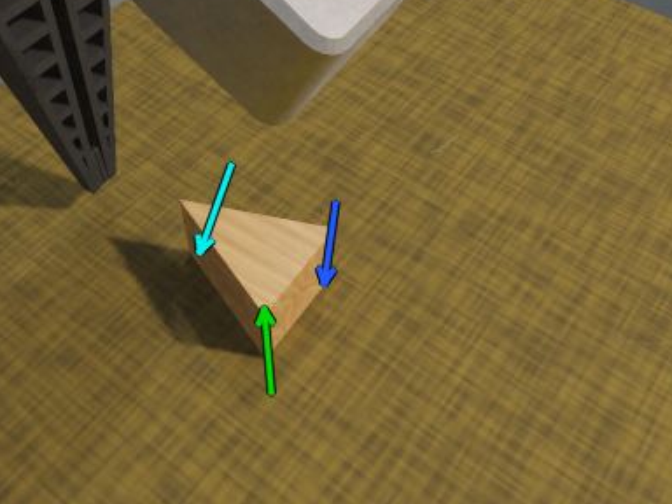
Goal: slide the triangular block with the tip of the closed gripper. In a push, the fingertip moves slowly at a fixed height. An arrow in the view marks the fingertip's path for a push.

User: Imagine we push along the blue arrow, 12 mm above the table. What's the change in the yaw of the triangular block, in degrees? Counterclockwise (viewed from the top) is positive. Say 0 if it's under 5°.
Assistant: -38

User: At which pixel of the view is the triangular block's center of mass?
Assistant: [259, 271]

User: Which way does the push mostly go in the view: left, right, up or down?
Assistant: down

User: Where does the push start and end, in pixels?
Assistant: From [335, 202] to [324, 283]
